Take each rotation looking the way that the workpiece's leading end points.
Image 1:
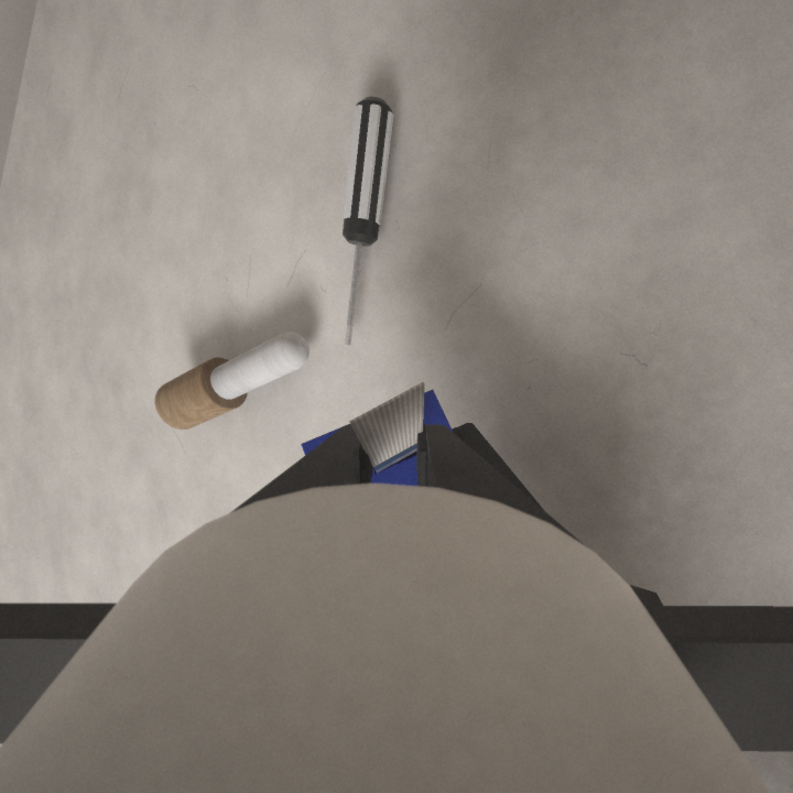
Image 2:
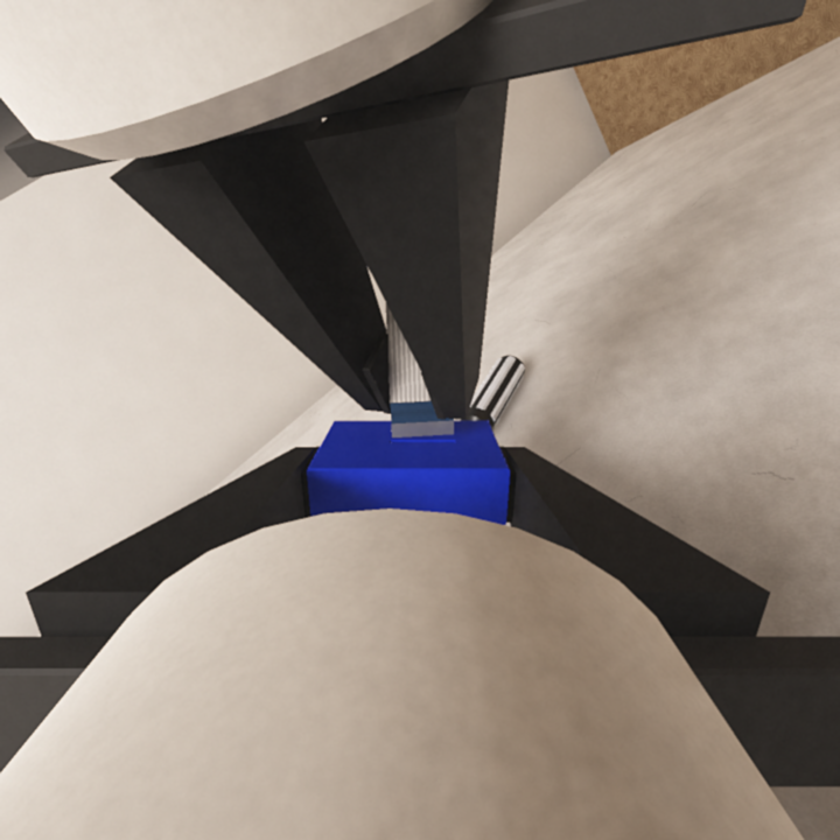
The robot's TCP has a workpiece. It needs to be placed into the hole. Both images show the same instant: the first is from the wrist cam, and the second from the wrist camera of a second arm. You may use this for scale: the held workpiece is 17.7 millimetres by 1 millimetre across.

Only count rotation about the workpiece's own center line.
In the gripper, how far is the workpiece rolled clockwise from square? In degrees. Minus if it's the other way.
-29.0
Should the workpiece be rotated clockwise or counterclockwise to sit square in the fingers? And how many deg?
clockwise, 29.0°
